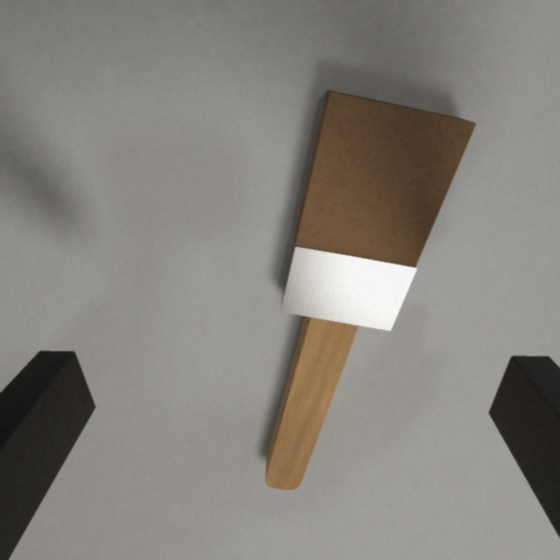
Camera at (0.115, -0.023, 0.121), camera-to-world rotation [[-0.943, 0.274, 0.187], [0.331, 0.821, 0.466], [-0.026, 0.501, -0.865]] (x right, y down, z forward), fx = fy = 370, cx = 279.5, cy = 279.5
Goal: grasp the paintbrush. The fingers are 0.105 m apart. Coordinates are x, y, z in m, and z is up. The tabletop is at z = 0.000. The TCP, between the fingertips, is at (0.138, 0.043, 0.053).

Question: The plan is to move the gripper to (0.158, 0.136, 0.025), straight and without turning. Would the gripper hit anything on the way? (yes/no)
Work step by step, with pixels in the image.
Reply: Path of the gripper's tip: (289, 383) to (314, 489)
Height above the table: 0.053 m to 0.025 m
Nothing is in the way.
Answer: no

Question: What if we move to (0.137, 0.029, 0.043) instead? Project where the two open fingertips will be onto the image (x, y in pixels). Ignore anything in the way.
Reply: (74, 316) and (480, 319)

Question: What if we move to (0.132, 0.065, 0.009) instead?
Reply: (186, 332) and (462, 334)
